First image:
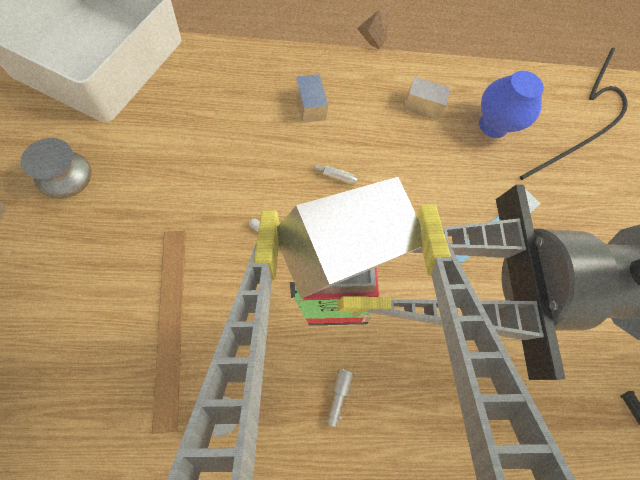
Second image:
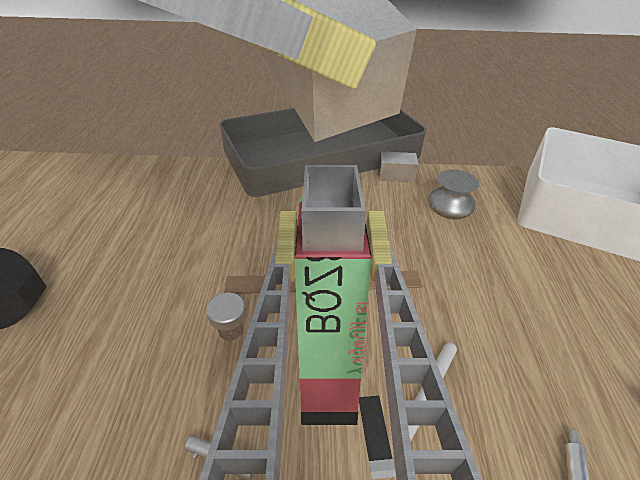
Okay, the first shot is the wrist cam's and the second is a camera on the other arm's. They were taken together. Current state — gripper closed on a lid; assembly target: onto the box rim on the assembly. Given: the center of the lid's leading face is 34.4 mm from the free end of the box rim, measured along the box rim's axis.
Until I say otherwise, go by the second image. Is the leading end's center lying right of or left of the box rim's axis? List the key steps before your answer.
Leading end at [325, 82], box rim at [332, 185]
Gap along the axis ≈ 34.4 mm
Pushed straight on, it lands at [325, 185]
Its miss has a component of 7.1 px left
Scale that way ≈ 2.86 px/mm
Offset = 7.1 / 2.86 = 2.5 mm
Answer: left
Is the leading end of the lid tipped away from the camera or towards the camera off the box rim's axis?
away
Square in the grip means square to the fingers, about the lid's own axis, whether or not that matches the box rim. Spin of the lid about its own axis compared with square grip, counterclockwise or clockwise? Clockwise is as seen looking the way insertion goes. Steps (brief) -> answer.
Across its leading end, its midline runs from [285, 94] to [364, 70]
Square in the fingers, that would run from [282, 82] to [369, 81]
So it's rolled about 24° counterclockwise
Answer: counterclockwise
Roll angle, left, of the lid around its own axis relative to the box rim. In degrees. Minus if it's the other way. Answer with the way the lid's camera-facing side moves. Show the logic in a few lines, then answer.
Across its leading end, its midline runs from [285, 94] to [364, 70]
Matched to the box rim, that would run from [282, 82] to [369, 81]
So it's rolled about 24° right
Answer: -24
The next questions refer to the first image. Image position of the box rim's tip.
[335, 265]
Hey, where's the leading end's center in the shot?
[334, 247]
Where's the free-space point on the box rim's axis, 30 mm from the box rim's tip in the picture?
[334, 244]
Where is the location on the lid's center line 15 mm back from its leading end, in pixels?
[352, 235]
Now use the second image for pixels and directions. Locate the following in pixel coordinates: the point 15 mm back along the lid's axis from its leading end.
[326, 34]
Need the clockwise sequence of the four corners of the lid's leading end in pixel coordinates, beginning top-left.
[261, 53], [335, 33], [399, 114], [314, 142]
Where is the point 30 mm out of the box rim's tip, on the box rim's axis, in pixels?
[333, 97]
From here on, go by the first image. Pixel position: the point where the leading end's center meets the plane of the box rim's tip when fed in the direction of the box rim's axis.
[335, 270]
